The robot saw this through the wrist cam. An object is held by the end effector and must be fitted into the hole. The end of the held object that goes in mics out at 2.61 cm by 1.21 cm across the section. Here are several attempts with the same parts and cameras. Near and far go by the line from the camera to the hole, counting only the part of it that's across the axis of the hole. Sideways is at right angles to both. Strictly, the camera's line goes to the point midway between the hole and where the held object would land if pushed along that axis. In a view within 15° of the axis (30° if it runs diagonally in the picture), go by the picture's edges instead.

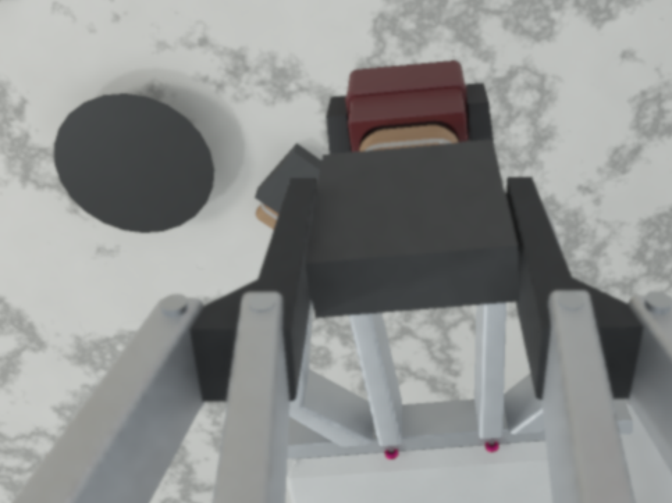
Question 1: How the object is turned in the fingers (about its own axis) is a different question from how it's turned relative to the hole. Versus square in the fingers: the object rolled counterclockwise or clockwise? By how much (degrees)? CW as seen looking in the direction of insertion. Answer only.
counterclockwise, 6 deg
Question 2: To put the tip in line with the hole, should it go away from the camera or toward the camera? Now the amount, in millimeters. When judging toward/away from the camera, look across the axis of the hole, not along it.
0 mm
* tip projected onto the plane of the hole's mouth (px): (409, 144)
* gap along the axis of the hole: 1 mm

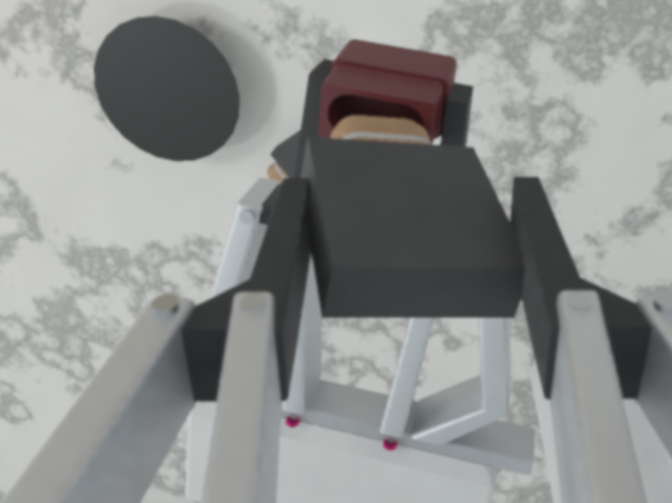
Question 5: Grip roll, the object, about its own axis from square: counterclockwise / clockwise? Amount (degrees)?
clockwise, 12 deg
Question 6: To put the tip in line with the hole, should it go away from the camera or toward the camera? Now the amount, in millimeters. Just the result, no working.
toward, 1 mm
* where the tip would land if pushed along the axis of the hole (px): (381, 127)
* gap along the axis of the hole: 5 mm

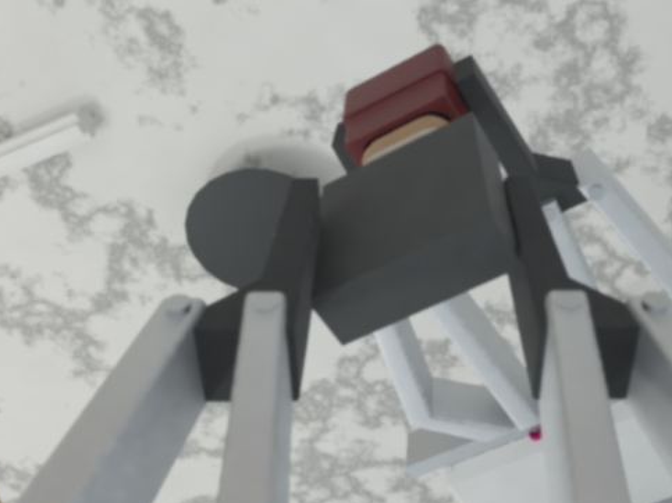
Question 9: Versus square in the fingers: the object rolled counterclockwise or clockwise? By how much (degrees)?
counterclockwise, 29 deg
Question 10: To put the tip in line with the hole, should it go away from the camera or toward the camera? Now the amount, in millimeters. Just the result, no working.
0 mm
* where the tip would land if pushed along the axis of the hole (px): (408, 144)
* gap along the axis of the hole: 0 mm

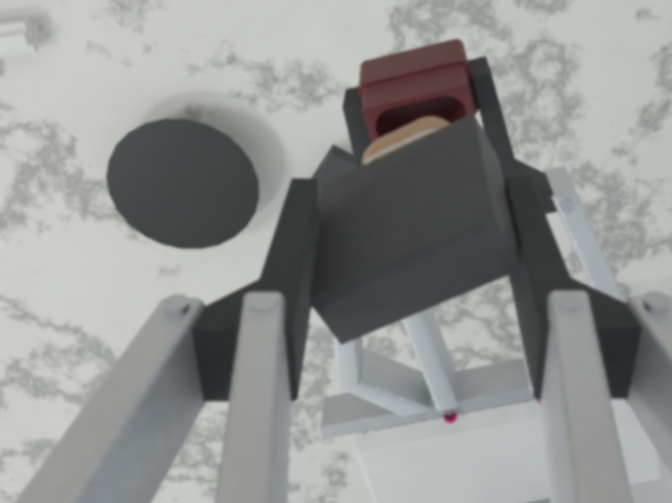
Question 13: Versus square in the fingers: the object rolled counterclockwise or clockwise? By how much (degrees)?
counterclockwise, 28 deg
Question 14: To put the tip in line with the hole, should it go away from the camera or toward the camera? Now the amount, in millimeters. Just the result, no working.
away, 2 mm
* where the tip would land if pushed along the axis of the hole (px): (407, 116)
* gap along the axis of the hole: 17 mm

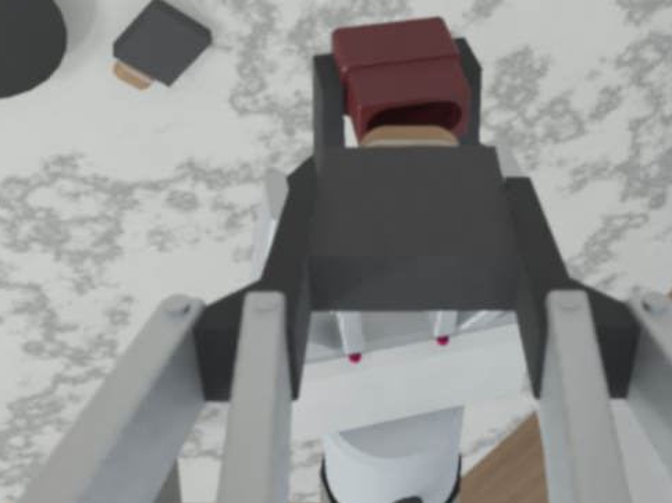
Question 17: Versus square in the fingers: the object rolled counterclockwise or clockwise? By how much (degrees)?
0 deg
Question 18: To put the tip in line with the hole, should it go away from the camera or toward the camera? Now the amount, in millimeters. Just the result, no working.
toward, 1 mm
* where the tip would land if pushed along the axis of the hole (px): (403, 128)
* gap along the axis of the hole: 6 mm

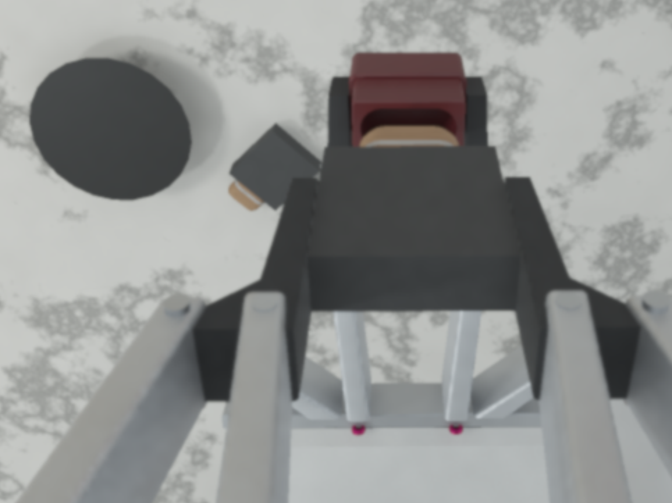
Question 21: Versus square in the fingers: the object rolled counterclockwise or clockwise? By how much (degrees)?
0 deg
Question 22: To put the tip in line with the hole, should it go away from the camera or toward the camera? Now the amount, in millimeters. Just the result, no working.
0 mm
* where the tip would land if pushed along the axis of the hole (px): (408, 128)
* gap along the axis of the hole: 9 mm
